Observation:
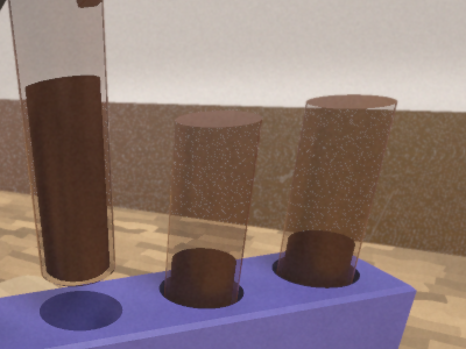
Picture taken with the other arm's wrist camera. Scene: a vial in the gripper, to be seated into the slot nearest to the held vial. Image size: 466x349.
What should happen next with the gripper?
Swing the vial's tail end 3 degrees right, pivoting on its lower end. Then push it straight in.
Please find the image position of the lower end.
[78, 270]
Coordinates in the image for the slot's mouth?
[80, 309]
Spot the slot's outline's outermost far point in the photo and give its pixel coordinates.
[80, 290]
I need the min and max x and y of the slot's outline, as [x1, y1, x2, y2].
[39, 290, 122, 330]
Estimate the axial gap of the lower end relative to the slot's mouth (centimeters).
1.4
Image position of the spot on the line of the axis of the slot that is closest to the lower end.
[79, 271]
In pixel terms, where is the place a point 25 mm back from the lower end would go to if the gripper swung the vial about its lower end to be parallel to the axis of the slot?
[76, 194]
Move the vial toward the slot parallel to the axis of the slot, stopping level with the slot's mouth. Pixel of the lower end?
[78, 308]
